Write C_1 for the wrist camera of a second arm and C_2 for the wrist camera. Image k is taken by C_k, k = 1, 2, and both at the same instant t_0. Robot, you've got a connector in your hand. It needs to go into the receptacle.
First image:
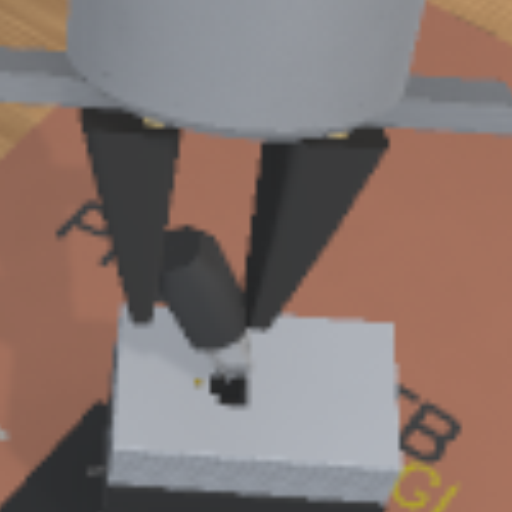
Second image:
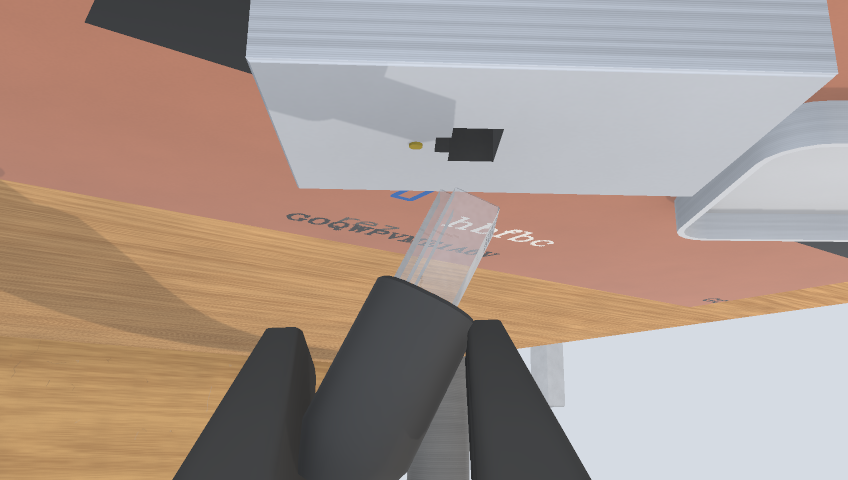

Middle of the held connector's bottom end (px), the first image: (238, 358)
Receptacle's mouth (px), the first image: (232, 385)
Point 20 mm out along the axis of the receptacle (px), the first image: (244, 335)
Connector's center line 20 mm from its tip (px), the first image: (211, 307)
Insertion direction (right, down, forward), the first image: [-0.04, 0.48, 0.88]
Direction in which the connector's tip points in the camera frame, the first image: [0.40, 0.47, 0.79]
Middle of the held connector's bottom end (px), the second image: (475, 210)
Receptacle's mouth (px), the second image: (474, 145)
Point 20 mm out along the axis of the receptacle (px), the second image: (475, 279)
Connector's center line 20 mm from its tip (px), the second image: (411, 337)
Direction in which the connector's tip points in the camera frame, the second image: [0.45, -0.85, 0.26]
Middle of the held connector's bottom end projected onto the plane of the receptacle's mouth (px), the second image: (475, 143)
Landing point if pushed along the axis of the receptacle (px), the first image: (232, 382)
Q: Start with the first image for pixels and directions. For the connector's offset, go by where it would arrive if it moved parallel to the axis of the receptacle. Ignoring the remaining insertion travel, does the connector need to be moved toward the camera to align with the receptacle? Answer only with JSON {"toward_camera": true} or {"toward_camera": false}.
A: {"toward_camera": true}
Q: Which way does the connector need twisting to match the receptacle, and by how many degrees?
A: Clockwise, 3°
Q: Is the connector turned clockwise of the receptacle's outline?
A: No.
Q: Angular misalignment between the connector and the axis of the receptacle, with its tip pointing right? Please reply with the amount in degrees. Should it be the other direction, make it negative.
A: 26
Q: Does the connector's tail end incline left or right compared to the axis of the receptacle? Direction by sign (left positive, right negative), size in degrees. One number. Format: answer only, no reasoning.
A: 26
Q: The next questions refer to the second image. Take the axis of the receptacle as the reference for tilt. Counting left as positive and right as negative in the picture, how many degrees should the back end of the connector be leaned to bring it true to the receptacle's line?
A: -26°
